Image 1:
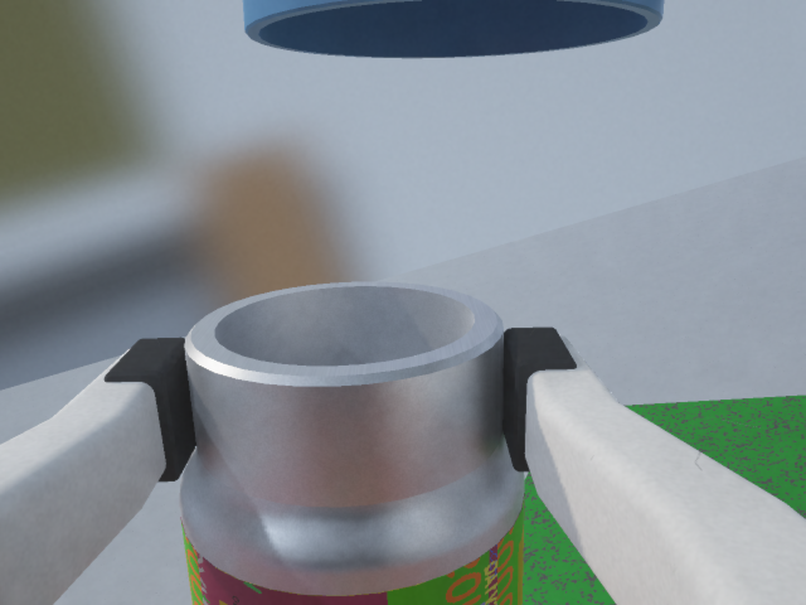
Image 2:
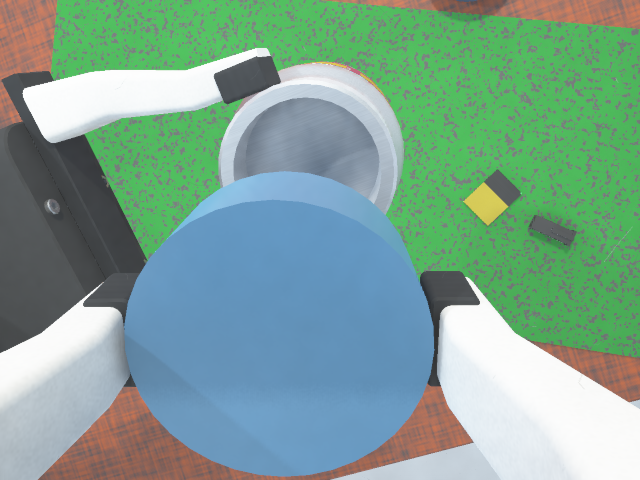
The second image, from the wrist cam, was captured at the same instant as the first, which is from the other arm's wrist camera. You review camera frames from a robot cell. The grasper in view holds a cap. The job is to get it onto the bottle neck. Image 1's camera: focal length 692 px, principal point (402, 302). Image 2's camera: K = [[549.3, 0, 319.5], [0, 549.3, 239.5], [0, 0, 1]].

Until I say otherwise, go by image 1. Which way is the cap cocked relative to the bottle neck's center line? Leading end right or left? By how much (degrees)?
left, 1 deg
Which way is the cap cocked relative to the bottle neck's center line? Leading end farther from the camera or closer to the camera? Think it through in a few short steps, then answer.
If it were straight, the cap would be seen about 95° from end-on
It's seen about 98° from end-on
Its back end leans 98 - 95 = 3° farther from the camera, so its leading end points closer to the camera
So: closer
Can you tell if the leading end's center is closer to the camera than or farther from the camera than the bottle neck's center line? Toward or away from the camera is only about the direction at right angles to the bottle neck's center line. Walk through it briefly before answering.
Image 1: leading end at (449, 35), bottle neck at (346, 319)
Image 2: leading end at (288, 294), bottle neck at (306, 174)
Let g be the gap along the axis, d the offset away from image 1's camera, and s the offset to the right in image 1
s ≈ 17.2 mm
In image 1 it looks 38.9 mm out along the axis: 0.95 g + 0.3 d - 0.02 s = 38.9
In image 2 it looks 26.2 mm out along the axis: 0.22 g - 0.7 d + 0.68 s = 26.2
Solving: g = 43.5 mm, d = -7.0 mm
So: closer
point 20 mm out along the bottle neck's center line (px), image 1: (339, 199)
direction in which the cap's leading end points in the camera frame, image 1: [0.02, 0.97, 0.23]
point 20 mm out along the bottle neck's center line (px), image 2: (299, 190)
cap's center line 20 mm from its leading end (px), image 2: (281, 337)
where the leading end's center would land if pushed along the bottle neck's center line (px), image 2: (306, 235)
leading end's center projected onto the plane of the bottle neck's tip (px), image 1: (452, 328)
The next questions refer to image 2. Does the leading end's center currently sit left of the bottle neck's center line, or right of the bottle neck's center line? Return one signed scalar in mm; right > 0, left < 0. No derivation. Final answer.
6.1
